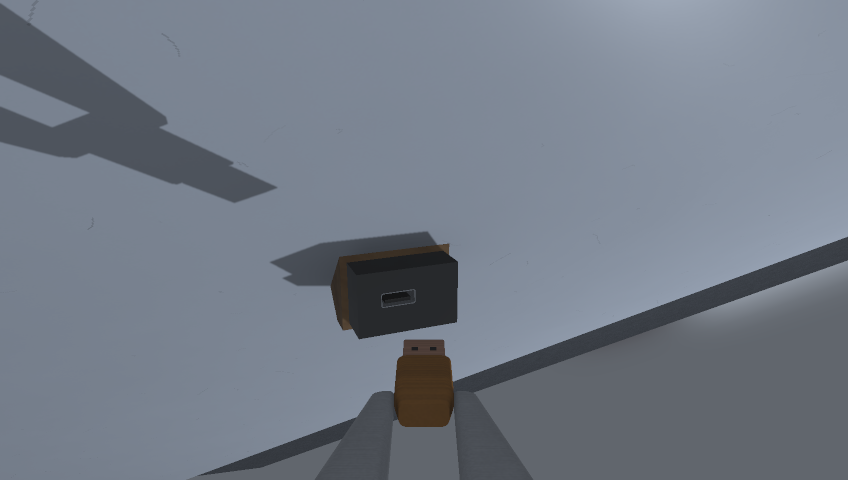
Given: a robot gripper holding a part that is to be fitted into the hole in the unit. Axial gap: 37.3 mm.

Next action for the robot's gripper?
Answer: Swing the part's back end 21° right, pivoting on its tip. Move the part 4.6 mm right. Then push it straight in.
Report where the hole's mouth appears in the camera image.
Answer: (398, 298)
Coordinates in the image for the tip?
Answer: (423, 346)
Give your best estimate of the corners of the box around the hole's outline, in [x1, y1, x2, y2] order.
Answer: [381, 289, 414, 307]
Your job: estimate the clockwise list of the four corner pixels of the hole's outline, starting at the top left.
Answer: (381, 294), (414, 289), (414, 302), (382, 307)
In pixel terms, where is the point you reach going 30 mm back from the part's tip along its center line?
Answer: (423, 405)
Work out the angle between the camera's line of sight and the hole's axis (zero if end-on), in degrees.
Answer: 29°
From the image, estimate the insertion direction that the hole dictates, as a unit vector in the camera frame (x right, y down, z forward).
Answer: [-0.36, -0.27, 0.89]
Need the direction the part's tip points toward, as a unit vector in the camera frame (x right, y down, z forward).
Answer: [0.00, -0.31, 0.95]
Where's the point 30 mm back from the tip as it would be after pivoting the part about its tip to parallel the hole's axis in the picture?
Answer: (467, 398)
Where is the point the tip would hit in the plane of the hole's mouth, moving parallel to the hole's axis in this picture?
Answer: (386, 300)
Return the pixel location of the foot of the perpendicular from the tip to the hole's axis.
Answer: (438, 343)
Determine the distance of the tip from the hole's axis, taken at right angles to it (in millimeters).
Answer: 4.6 mm
